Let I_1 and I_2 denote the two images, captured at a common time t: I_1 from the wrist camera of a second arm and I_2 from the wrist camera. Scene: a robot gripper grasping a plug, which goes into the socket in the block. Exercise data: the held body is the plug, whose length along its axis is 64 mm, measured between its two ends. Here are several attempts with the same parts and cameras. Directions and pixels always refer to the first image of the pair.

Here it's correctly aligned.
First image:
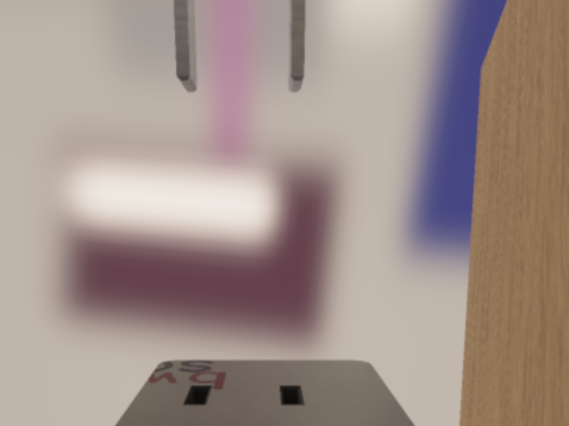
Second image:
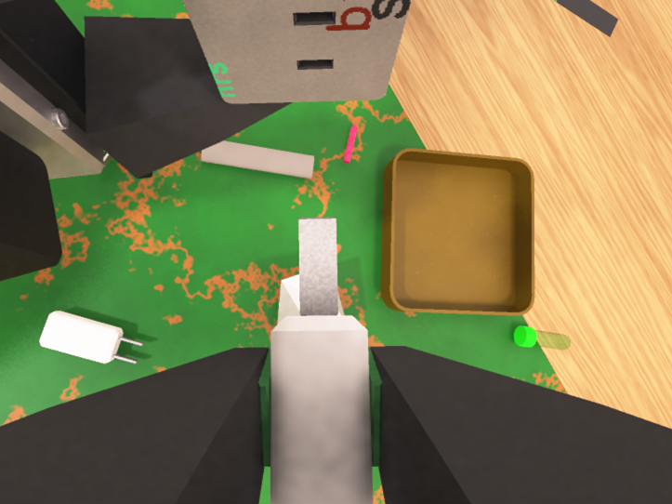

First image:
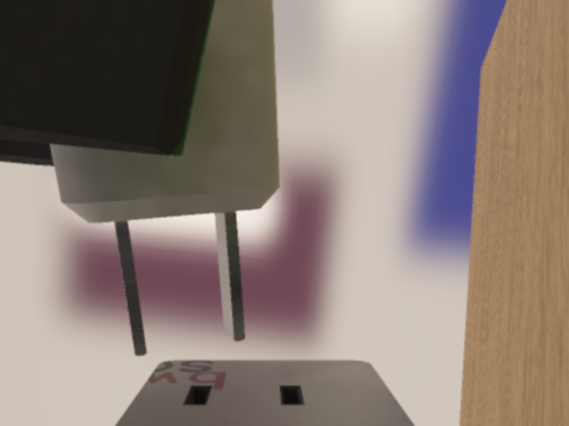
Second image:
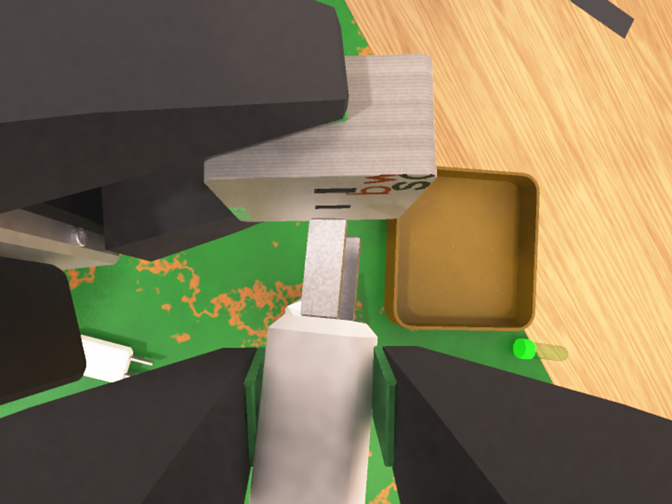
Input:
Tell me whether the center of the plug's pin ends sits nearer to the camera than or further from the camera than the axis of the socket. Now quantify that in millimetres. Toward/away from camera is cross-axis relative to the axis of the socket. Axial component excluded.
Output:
1.0 mm further
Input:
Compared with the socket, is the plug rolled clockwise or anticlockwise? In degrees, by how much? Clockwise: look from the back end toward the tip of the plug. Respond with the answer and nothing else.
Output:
16.4 deg anticlockwise
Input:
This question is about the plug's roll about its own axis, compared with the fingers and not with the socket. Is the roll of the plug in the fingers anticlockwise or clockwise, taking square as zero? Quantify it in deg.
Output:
16.3 deg anticlockwise
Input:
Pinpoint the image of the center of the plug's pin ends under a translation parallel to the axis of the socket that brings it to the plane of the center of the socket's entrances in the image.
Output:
(190, 393)

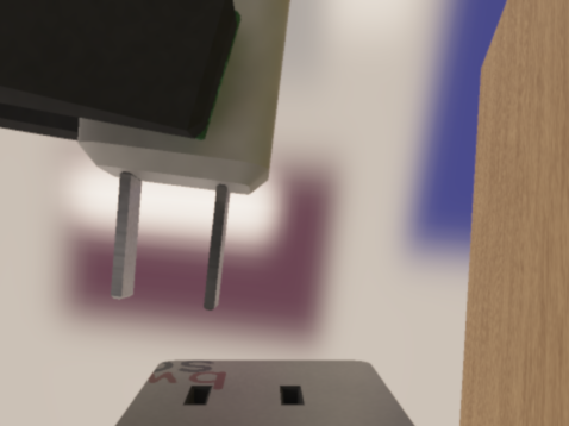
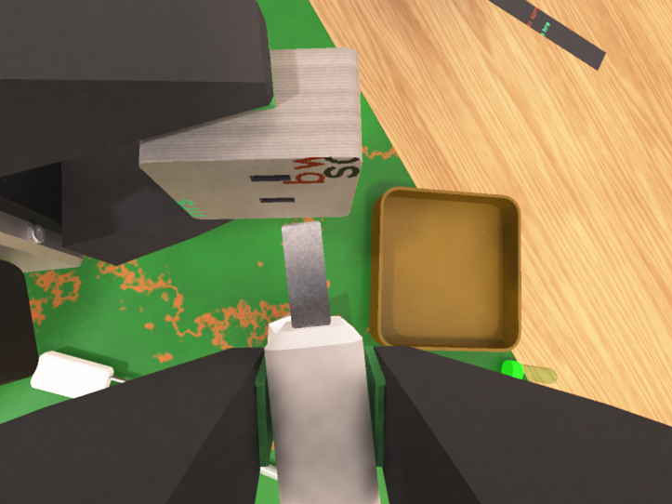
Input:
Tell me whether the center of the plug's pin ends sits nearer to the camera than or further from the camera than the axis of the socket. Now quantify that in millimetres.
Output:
7.6 mm further
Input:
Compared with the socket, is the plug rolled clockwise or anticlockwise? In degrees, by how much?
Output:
0.0 deg
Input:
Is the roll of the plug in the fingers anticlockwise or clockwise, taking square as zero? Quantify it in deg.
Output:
0.3 deg clockwise
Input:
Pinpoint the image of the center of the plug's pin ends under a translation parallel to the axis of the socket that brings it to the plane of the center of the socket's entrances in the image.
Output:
(170, 380)

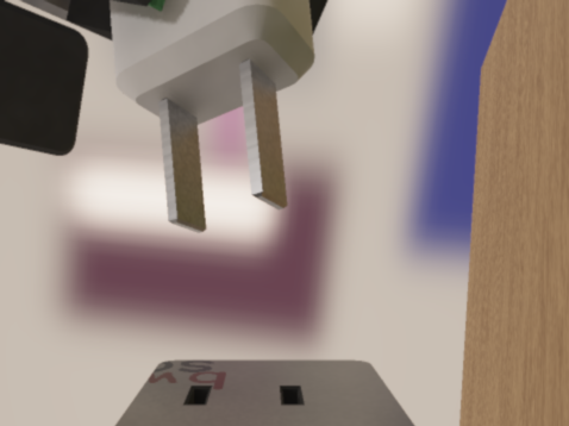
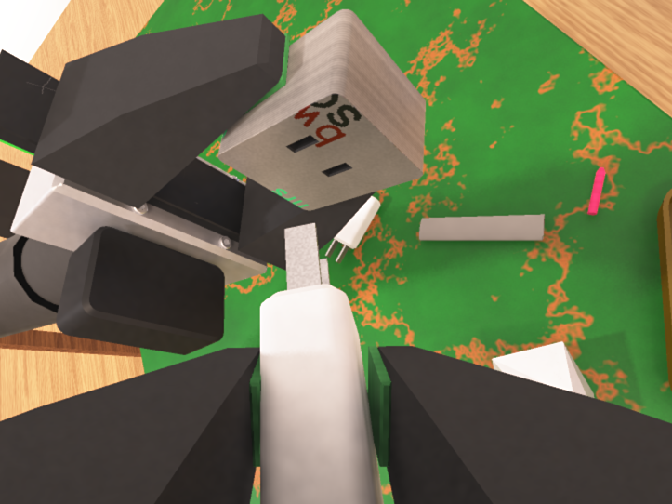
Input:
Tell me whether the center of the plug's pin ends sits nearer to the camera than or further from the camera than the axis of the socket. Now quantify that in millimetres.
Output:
1.6 mm further
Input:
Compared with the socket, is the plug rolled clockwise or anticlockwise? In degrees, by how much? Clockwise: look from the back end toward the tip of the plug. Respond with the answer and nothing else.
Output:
29.3 deg clockwise
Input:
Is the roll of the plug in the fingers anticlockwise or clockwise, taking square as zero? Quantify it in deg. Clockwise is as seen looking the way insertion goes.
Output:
11.2 deg anticlockwise
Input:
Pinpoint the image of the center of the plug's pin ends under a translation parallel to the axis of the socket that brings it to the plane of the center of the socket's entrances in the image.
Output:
(230, 391)
